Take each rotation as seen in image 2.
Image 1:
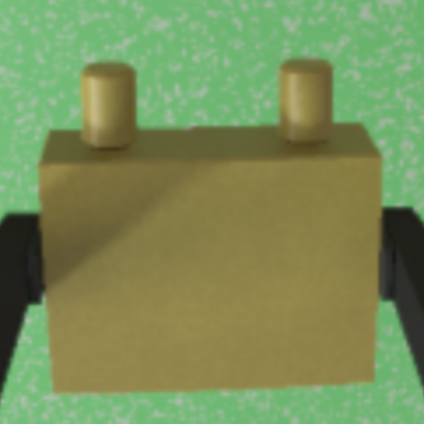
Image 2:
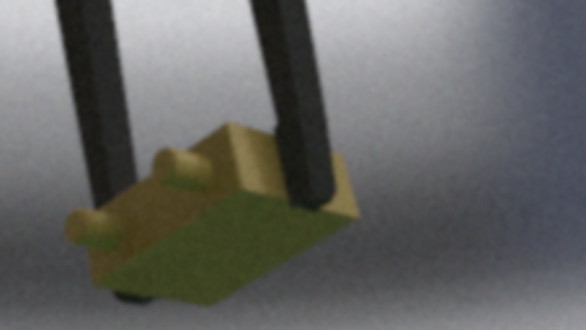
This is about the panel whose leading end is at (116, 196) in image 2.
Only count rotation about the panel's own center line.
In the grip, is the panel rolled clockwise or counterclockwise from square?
counterclockwise
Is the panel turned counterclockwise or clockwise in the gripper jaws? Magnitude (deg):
2.5° counterclockwise
